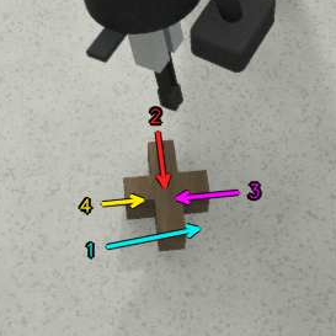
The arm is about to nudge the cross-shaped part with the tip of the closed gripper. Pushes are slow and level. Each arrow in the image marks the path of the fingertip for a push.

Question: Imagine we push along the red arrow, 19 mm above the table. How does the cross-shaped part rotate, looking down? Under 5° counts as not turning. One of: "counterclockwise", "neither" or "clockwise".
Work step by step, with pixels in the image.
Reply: The push goes from (157, 132) to (164, 185).
In the image, it goes mostly down.
The center of mass is at (166, 195).
The push's line passes through the center of mass.
Pushing down, through the center of mass, slides it with almost no turn.
Answer: neither
